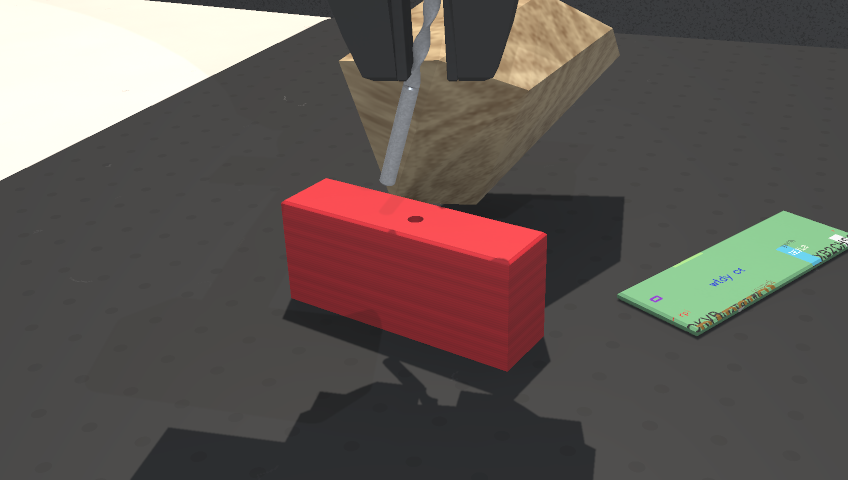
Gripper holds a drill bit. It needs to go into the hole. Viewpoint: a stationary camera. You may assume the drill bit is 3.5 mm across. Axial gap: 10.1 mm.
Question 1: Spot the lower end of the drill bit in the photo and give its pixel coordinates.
(386, 183)

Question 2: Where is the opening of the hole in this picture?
(415, 219)

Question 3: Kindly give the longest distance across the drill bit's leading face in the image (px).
16

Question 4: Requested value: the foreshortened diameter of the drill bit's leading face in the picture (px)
7

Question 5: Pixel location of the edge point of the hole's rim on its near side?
(415, 222)

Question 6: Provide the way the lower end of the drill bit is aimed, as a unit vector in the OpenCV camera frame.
[-0.24, 0.83, 0.50]

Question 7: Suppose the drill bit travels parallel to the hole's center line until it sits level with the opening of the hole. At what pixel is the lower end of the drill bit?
(389, 224)

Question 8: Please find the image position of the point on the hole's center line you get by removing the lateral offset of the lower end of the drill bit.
(414, 178)

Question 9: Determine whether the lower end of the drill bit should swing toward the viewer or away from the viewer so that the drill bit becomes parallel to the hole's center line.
toward

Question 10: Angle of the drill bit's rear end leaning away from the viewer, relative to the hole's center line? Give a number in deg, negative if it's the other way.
-4.2

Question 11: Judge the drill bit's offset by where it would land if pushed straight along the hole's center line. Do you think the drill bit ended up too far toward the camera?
Yes

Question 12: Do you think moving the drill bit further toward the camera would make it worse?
Yes

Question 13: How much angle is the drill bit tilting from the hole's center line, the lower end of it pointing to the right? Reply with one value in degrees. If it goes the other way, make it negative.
-15.3

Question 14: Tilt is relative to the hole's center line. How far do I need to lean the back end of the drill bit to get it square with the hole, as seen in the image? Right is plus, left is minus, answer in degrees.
-15.3°
